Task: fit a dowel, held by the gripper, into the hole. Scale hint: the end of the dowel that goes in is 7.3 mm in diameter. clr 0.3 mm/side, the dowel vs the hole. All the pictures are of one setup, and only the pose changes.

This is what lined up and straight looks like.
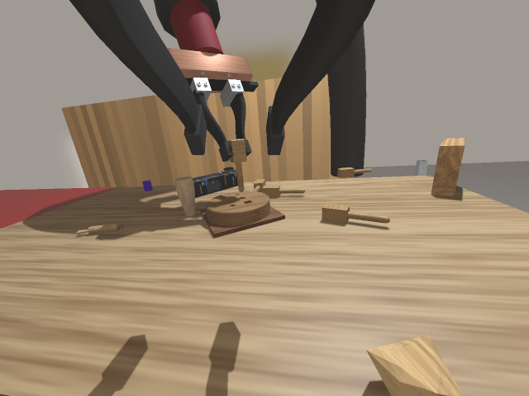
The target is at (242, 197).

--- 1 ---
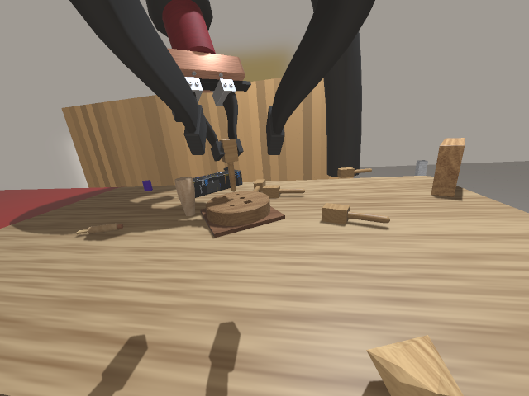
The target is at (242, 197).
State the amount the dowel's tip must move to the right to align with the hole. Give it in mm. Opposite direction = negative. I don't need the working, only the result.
10

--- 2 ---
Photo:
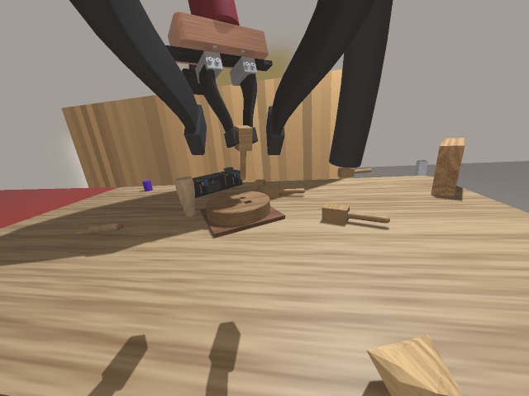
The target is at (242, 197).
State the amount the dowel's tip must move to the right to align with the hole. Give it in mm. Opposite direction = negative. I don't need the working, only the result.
-3

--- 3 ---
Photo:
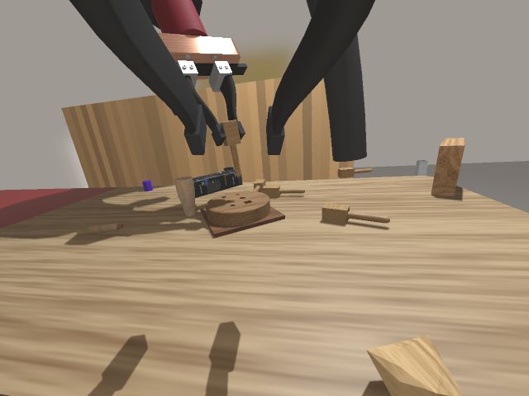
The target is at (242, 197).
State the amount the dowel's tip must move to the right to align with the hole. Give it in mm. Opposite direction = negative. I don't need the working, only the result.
1

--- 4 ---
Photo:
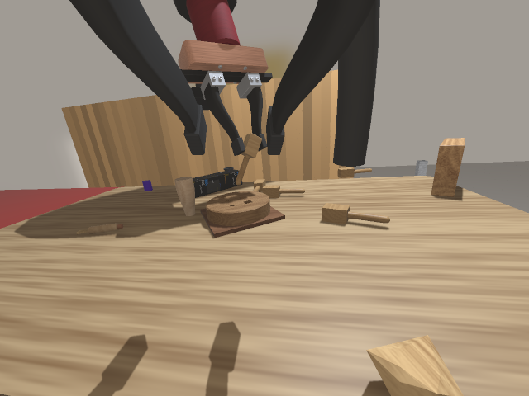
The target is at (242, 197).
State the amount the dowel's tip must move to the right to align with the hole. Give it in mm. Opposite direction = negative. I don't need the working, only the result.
5
